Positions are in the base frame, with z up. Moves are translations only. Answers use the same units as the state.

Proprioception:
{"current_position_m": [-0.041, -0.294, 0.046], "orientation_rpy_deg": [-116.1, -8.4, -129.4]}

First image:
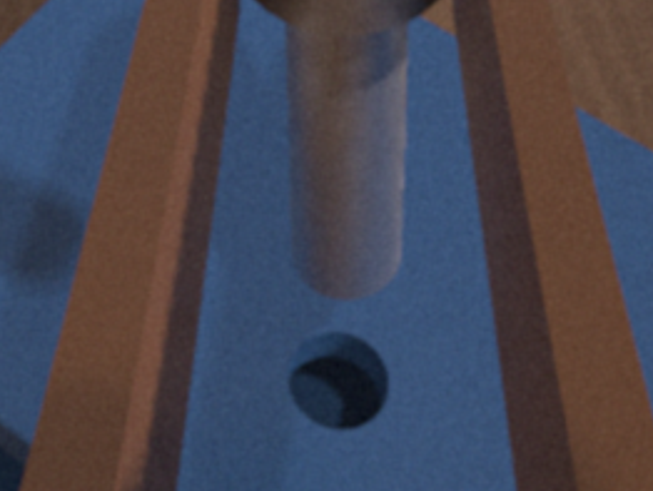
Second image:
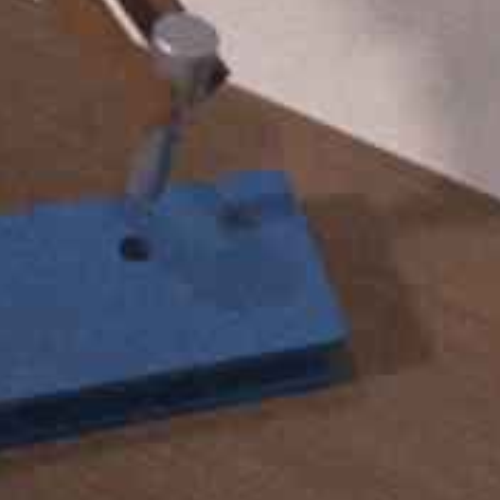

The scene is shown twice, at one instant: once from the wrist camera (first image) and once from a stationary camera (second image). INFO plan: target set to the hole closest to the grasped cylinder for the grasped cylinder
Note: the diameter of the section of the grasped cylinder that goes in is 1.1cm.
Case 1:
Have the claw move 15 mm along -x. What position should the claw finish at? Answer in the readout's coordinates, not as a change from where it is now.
[-0.056, -0.294, 0.046]
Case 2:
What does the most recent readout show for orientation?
[-116.1, -8.4, -129.4]
